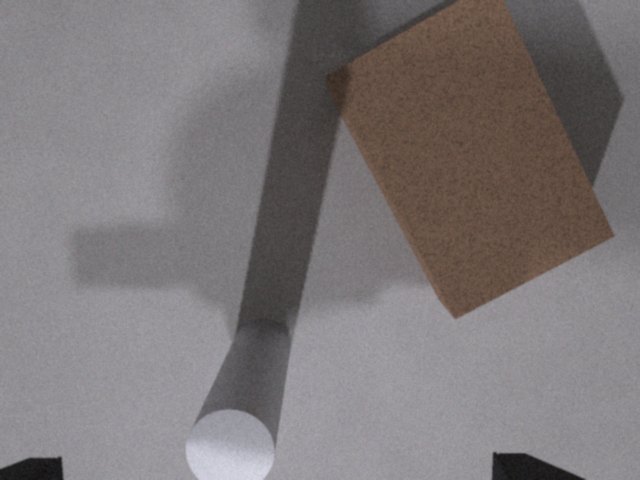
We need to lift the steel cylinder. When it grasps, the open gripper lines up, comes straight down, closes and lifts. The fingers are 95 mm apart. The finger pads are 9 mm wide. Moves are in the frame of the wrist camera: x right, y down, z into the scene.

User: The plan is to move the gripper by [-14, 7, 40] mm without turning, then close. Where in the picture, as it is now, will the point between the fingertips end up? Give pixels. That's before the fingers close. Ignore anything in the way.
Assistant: [241, 436]

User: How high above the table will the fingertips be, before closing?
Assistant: 72 mm

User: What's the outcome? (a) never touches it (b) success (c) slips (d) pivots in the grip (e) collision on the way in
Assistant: b

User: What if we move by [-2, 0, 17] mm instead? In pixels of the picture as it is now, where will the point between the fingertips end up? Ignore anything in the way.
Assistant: [275, 443]

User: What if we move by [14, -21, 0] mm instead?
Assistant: [342, 378]

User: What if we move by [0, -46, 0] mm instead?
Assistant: [277, 266]
